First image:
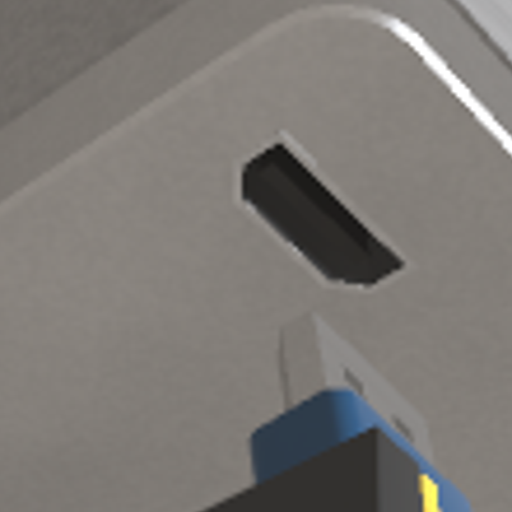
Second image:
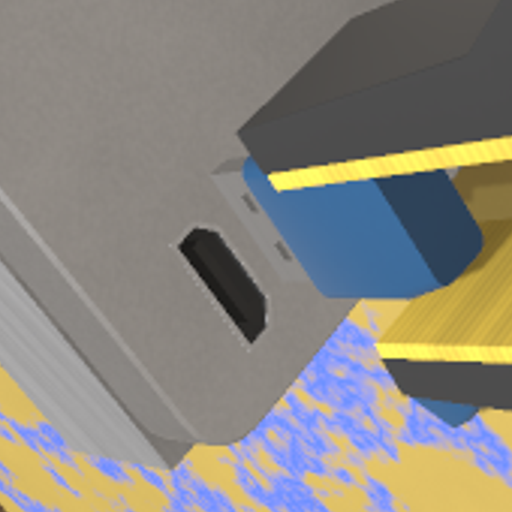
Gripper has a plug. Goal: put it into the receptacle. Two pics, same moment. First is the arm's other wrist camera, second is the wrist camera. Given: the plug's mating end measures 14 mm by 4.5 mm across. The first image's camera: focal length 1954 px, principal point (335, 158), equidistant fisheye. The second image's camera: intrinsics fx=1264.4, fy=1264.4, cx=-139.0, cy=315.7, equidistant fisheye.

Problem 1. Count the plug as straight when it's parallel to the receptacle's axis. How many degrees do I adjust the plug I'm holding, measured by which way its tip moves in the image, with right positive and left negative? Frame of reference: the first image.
5°

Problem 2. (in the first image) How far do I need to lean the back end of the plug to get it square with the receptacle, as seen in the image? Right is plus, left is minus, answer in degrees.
-5°

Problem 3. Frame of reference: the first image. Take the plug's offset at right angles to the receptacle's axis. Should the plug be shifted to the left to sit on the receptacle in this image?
Yes

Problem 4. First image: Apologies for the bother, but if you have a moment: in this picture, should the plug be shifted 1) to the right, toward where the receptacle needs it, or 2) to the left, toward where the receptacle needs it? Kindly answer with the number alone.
2

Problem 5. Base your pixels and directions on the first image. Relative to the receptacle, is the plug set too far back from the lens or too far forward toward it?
Too far back from the lens, 6.8 mm.

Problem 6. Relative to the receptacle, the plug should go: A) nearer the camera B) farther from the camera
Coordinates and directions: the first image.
A

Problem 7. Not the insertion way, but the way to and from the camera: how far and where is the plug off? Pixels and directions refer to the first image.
6.8 mm too far from the camera

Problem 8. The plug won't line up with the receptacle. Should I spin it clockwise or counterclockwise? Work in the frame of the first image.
Spin it 3° counterclockwise.
